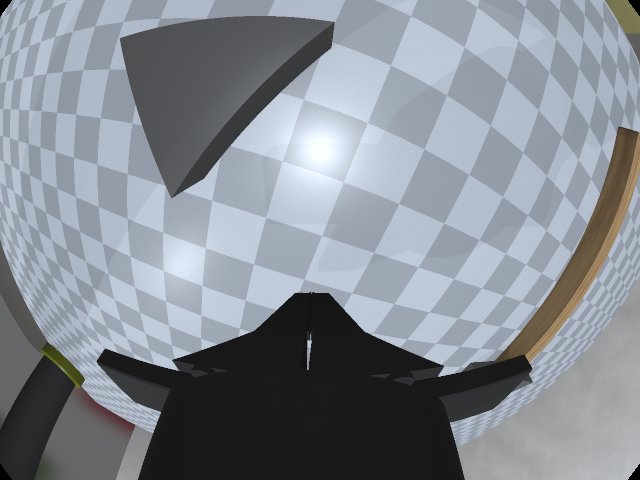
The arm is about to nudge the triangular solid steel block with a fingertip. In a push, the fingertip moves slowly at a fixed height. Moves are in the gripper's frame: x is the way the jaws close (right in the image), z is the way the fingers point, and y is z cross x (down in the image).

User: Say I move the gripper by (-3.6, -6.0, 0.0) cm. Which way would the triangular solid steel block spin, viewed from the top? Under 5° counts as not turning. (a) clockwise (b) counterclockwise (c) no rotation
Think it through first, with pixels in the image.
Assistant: The push goes from (312, 296) to (188, 133).
In the image, it goes mostly up.
The center of mass is at (207, 83).
The push's line passes left of the center of mass.
Pushing up, left of the center of mass, turns it clockwise.
Answer: a
